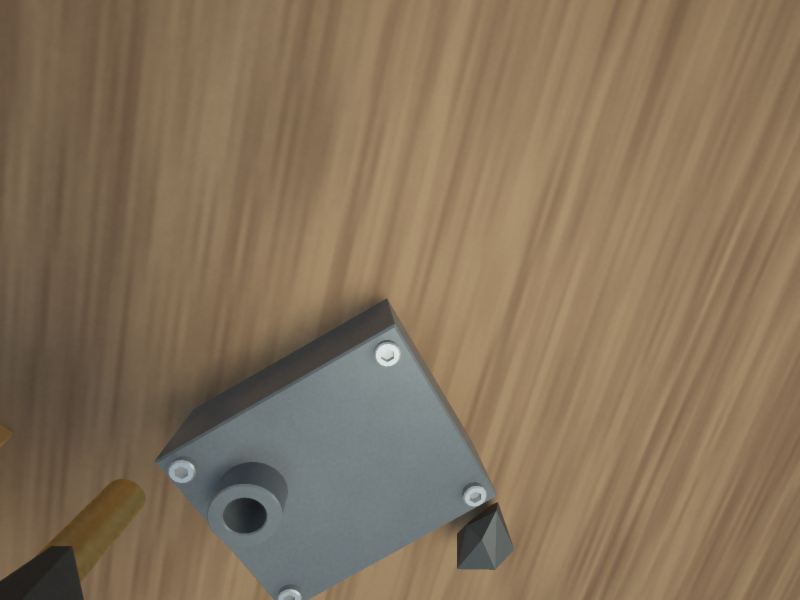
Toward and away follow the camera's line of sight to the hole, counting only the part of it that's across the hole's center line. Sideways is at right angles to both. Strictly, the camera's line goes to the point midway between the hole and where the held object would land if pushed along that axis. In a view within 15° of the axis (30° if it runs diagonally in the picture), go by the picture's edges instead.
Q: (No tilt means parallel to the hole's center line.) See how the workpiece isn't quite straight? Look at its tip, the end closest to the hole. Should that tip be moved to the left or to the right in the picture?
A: Left
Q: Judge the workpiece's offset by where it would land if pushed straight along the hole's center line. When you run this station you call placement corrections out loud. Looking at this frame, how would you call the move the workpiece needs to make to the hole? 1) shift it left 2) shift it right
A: 2
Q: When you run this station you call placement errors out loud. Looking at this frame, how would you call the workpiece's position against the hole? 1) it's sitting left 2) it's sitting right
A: 1
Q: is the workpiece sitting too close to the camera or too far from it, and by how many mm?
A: too close to the camera, 9 mm
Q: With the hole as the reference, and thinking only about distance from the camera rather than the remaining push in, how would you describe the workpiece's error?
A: Closer to the camera than the target
